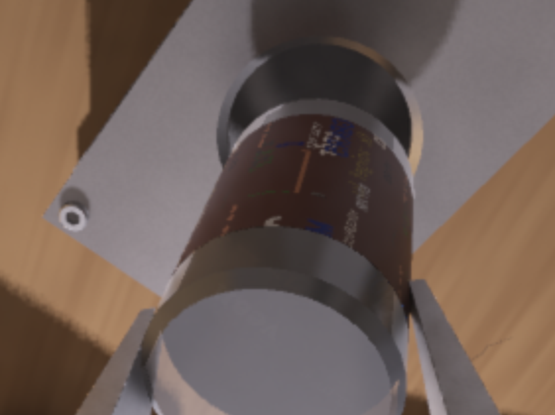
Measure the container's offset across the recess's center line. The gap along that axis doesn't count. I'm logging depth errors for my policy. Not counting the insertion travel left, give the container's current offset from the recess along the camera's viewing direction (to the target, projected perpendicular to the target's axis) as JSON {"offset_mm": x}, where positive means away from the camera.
{"offset_mm": 4.2}
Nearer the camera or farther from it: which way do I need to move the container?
Nearer the camera.
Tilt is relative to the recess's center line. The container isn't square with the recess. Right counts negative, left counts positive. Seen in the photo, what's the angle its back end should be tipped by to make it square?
-5°
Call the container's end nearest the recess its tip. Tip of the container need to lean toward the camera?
No
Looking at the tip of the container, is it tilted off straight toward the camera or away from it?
Toward
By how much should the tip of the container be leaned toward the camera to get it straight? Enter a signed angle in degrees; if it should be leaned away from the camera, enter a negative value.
-2°
